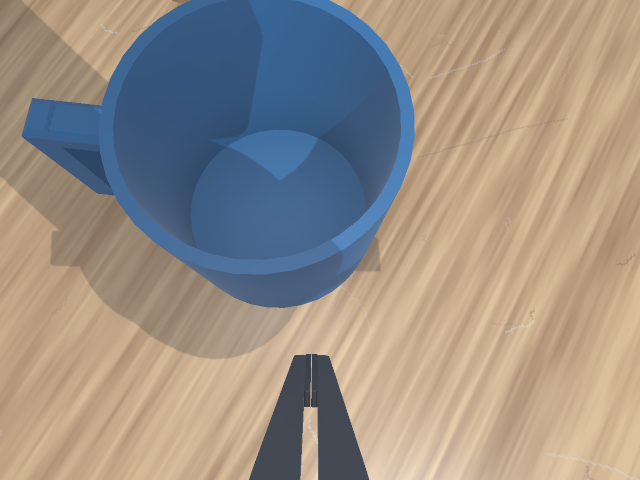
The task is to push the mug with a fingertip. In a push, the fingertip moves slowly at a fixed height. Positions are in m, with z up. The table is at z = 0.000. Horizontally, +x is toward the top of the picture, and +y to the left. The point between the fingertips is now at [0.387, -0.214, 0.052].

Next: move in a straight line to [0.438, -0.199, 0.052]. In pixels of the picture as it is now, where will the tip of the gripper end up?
[263, 190]

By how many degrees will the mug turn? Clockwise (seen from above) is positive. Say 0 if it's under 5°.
0

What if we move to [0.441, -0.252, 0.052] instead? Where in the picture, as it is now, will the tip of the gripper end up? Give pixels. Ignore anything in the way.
[434, 184]

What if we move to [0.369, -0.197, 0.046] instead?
[253, 423]

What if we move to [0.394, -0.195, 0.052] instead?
[246, 335]
